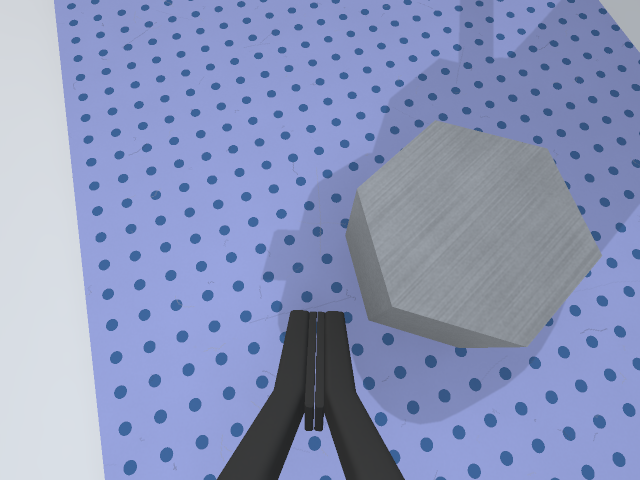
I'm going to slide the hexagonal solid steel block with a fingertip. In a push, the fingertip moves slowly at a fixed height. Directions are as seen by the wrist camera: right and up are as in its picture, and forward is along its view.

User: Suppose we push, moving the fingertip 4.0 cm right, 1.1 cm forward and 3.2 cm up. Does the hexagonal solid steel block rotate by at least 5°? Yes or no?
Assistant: Yes

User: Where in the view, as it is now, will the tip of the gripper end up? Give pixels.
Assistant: [424, 231]

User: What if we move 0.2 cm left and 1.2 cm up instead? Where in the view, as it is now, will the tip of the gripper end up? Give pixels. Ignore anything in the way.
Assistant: [310, 289]

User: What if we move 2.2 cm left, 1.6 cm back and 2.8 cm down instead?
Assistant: [240, 431]
